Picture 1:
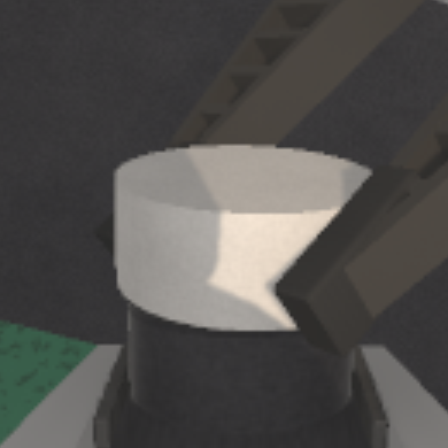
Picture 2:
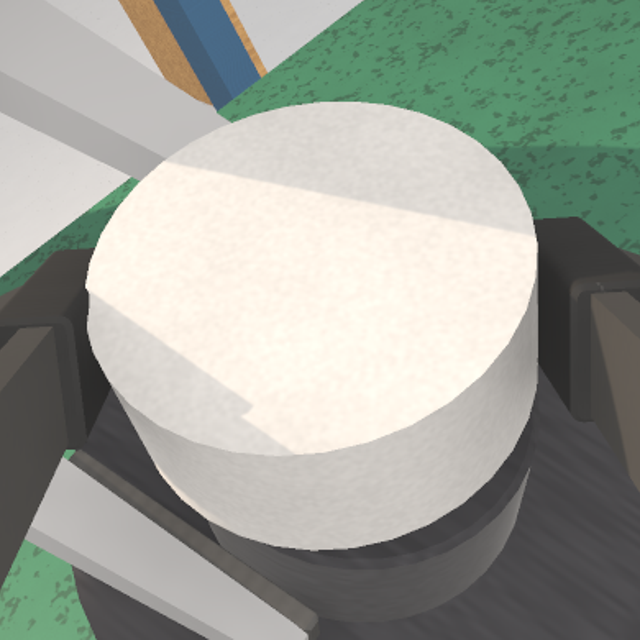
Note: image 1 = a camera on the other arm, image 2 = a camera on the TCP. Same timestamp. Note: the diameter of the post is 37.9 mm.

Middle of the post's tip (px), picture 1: [241, 299]
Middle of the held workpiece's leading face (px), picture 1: [245, 278]
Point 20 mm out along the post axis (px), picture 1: [242, 179]
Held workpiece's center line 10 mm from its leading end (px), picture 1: [247, 219]
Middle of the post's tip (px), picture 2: [357, 392]
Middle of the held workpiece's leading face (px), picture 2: [330, 361]
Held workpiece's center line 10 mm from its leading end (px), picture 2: [314, 302]
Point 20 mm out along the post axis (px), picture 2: [355, 281]
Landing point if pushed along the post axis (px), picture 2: [331, 383]
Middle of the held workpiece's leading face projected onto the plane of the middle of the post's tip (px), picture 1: [244, 304]

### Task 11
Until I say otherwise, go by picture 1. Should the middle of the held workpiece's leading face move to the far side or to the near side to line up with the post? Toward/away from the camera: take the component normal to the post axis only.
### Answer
Far side

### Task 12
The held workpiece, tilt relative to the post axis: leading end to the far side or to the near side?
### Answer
Far side

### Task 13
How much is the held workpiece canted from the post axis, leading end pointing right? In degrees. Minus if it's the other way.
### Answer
-1
